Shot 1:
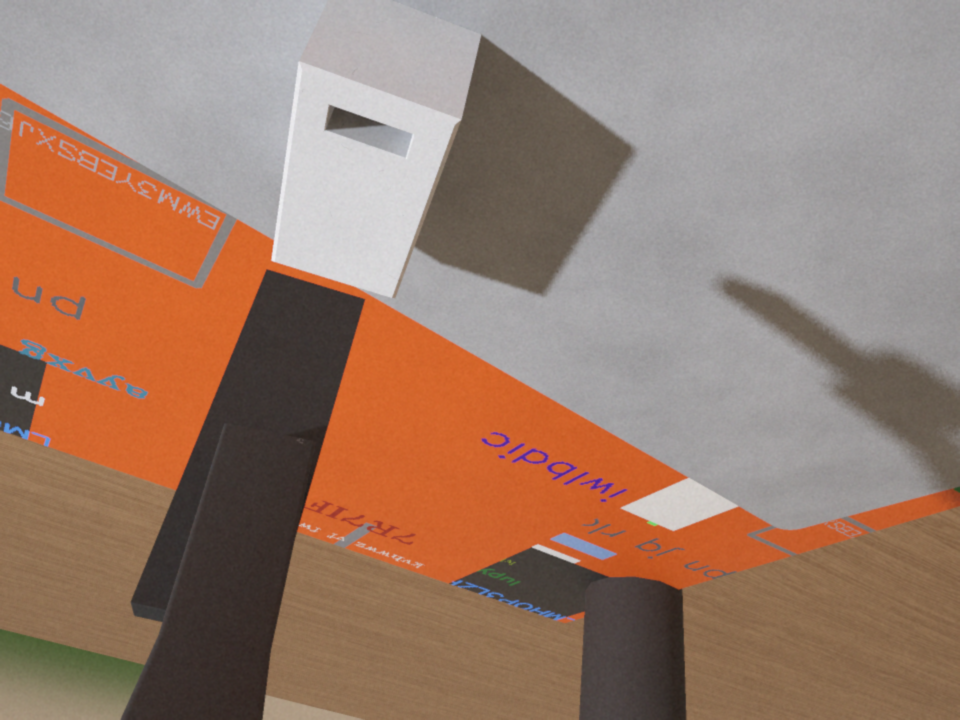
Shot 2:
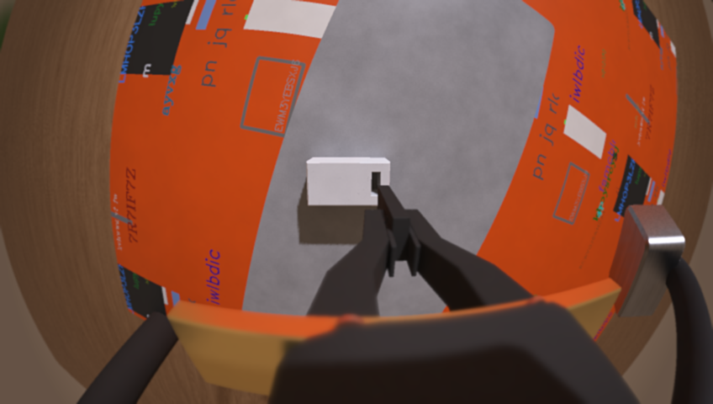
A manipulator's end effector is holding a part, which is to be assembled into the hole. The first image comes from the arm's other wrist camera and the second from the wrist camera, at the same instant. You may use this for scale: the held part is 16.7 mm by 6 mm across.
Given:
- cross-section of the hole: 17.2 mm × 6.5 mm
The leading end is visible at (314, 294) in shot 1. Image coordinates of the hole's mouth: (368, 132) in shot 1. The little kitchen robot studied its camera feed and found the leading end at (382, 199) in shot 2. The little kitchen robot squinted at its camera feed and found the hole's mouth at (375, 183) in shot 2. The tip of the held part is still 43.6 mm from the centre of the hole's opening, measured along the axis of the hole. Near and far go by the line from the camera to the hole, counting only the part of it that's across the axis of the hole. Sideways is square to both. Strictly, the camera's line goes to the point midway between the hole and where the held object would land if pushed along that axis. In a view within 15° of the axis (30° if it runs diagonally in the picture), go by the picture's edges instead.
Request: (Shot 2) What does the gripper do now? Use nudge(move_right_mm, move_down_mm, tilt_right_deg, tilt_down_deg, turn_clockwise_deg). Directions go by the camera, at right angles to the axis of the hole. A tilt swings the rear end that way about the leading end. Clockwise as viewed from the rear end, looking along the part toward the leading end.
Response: nudge(0.0, -0.2, 0, 0, 0)
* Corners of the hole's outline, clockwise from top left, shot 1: (329, 105), (413, 134), (405, 158), (325, 130)
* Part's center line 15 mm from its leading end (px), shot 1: (289, 365)
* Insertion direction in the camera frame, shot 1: [0.13, -0.80, 0.58]
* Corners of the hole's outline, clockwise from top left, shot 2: (371, 171), (380, 172), (380, 195), (371, 195)
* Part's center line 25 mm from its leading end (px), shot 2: (388, 213)
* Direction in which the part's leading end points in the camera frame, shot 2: [0.00, -0.27, 0.96]
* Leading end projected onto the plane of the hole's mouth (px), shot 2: (375, 184)
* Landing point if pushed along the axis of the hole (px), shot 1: (369, 133)
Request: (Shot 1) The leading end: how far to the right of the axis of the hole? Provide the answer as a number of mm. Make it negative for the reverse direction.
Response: 0.2
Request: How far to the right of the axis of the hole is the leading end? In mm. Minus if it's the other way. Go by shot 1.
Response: 0.2
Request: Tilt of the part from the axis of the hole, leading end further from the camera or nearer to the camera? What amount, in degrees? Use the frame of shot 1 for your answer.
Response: 0.1° nearer
